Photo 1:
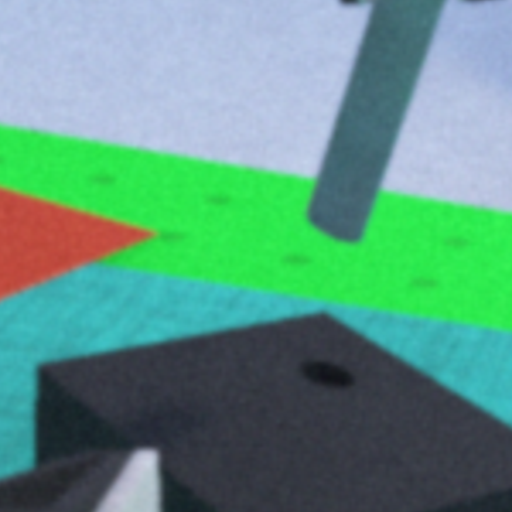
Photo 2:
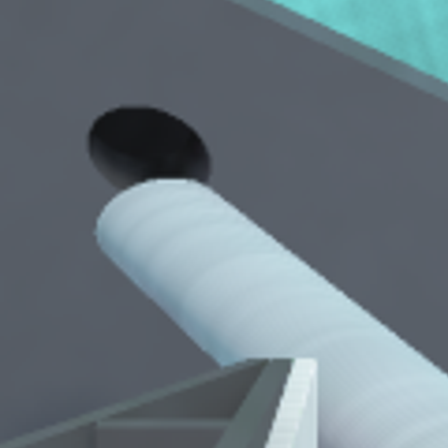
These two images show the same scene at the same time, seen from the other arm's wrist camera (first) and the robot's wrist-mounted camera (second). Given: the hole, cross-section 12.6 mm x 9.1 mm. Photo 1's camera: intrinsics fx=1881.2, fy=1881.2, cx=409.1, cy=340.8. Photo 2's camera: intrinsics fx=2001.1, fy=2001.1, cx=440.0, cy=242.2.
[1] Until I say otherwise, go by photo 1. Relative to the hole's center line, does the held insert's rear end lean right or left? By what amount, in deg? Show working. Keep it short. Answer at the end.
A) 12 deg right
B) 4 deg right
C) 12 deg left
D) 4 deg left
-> Leading end at [334, 225]
30 mm back along its center line: [382, 80]
If it were straight, that would be at [347, 58]
The difference has a component of 36.3 px right
At about 5.97 px/mm, that's 36.3 / 5.97 = 6.1 mm
Its rear end leans asin(6.1 / 30) = 12° that way, so its leading end points left
So: A
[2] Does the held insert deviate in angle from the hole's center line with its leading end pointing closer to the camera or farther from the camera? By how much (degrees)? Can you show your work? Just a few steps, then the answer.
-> If it were straight, the held insert would be seen about 71° from end-on
It's seen about 58° from end-on
Its rear end leans 71 - 58 = 13° closer to the camera, so its leading end points farther from the camera
So: 13 deg farther
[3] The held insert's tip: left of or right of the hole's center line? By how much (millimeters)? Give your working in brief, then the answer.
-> Leading end at [334, 225], hole at [327, 374]
Gap along the axis ≈ 28.5 mm
Pushed straight in, it lands at [321, 373]
Its miss has a component of 5.2 px left
Scale that way ≈ 5.53 px/mm
Offset = 5.2 / 5.53 = 0.9 mm
So: 0.9 mm left
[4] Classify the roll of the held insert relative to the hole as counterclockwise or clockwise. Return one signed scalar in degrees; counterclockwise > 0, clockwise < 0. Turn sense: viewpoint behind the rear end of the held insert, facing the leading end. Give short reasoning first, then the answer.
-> Across its leading end, its midline runs from [307, 209] to [360, 241]
Matched to the hole, that would run from [317, 206] to [350, 245]
So it's rolled about 26° counterclockwise
So: 26
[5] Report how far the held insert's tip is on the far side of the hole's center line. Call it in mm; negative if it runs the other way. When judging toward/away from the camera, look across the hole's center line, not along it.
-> 0.1
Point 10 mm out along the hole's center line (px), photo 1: [331, 323]
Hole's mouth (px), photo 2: [149, 154]
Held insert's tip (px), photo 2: [161, 224]
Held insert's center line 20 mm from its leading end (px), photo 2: [256, 306]
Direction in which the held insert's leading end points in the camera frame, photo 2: [-0.48, -0.32, 0.82]
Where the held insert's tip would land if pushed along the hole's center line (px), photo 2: [141, 158]
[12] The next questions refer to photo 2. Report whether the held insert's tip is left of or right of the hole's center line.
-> Left
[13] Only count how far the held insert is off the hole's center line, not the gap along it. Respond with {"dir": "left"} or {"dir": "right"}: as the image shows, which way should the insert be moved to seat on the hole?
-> {"dir": "right"}
